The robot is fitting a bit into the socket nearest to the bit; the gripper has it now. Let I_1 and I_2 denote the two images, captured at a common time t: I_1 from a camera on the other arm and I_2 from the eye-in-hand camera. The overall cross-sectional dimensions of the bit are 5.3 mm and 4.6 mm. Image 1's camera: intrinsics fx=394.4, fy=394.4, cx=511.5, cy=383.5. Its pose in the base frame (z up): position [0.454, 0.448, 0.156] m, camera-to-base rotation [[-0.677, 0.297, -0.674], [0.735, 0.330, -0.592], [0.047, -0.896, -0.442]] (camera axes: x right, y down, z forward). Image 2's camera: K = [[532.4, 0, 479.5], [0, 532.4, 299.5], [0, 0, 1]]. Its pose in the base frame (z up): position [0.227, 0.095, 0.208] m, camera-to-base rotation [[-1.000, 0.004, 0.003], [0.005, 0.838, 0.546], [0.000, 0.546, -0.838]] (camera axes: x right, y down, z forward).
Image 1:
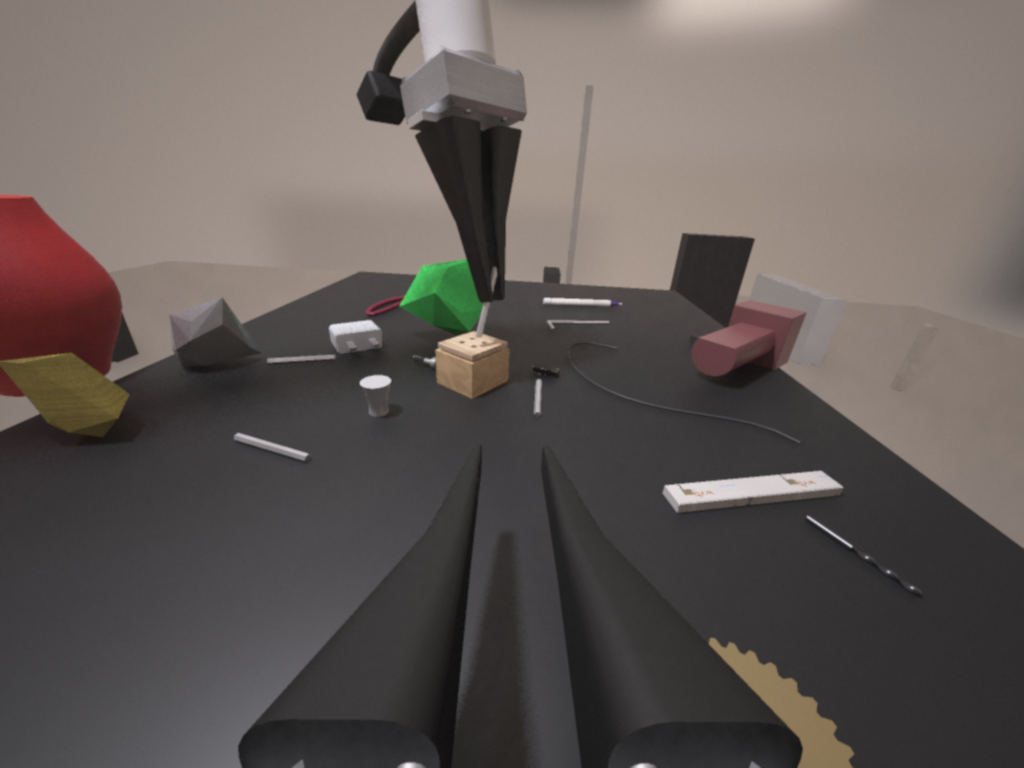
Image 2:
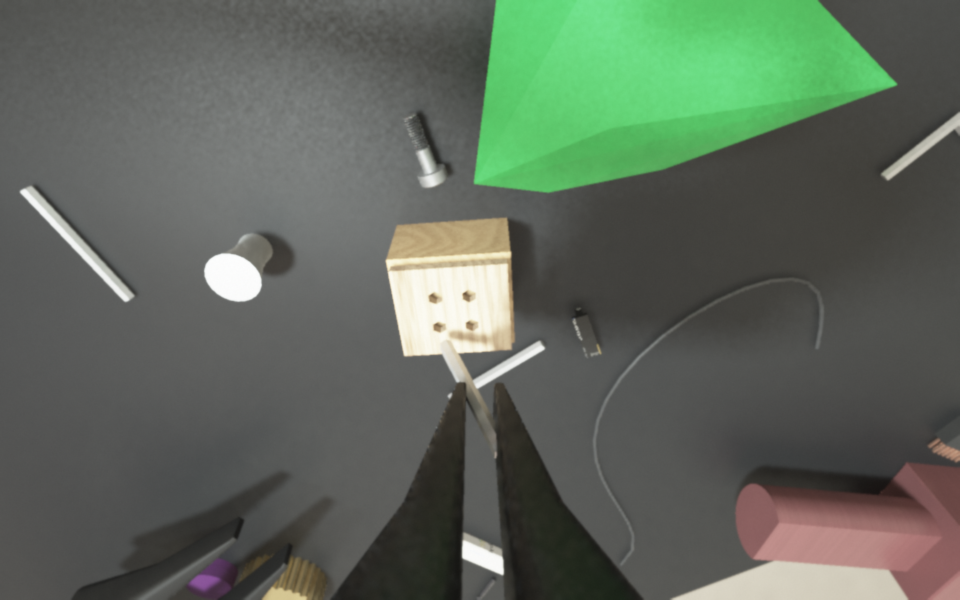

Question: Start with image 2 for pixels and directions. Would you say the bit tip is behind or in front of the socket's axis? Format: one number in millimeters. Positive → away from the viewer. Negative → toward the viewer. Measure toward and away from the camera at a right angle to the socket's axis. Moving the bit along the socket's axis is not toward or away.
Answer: 2
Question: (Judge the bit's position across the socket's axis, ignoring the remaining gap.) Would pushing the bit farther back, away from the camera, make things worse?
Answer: Yes
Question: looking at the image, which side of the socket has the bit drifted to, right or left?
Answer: right
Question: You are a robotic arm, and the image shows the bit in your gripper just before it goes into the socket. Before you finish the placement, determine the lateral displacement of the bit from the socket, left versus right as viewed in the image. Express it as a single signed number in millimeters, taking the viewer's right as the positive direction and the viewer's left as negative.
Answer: +3 mm
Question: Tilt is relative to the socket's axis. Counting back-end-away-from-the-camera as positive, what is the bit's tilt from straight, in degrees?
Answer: -4 degrees
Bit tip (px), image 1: x=478, y=337
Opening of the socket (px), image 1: x=474, y=346
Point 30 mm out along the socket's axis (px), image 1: x=474, y=311
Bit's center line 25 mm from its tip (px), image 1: x=485, y=307
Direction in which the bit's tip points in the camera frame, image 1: [-0.27, 0.95, 0.17]
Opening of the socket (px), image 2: x=439, y=327
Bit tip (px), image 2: x=445, y=344
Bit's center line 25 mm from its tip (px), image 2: x=466, y=384
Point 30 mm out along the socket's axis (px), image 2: x=434, y=378
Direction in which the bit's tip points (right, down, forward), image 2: [-0.35, -0.50, 0.80]
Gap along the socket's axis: 8 mm
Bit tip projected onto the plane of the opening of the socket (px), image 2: x=446, y=332
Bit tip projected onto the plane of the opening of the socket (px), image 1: x=478, y=346
